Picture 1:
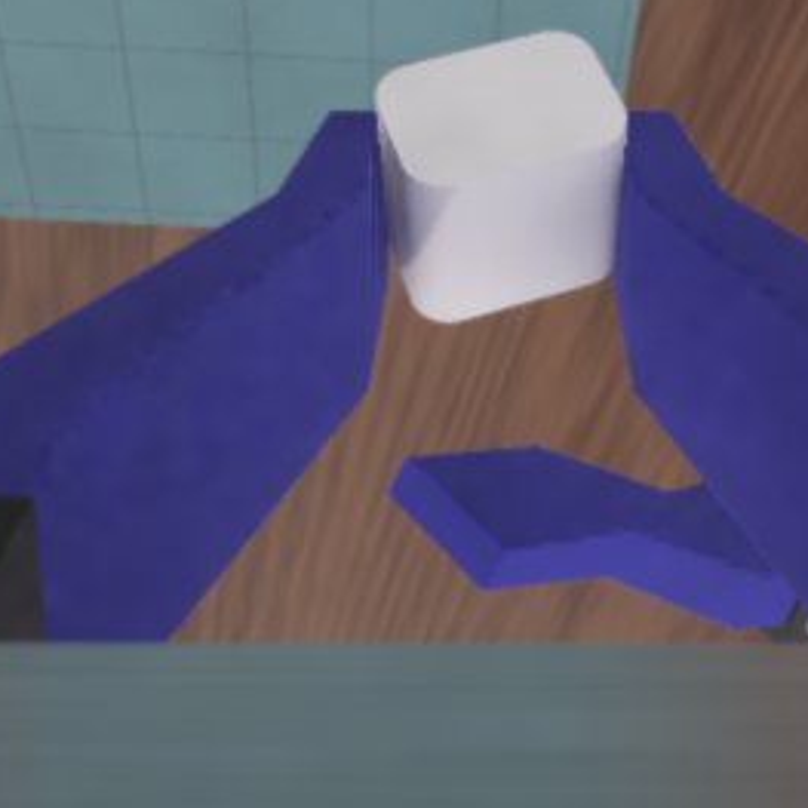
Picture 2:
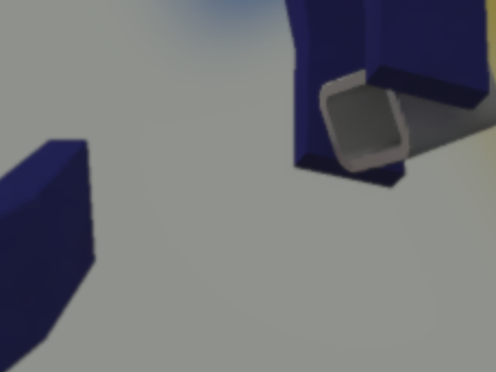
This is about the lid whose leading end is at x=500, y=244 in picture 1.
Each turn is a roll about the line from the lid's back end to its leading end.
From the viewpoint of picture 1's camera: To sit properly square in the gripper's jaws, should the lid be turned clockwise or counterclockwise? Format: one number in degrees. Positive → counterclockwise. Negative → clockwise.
-19
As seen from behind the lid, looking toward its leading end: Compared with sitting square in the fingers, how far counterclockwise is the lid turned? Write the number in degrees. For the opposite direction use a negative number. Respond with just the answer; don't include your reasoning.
19
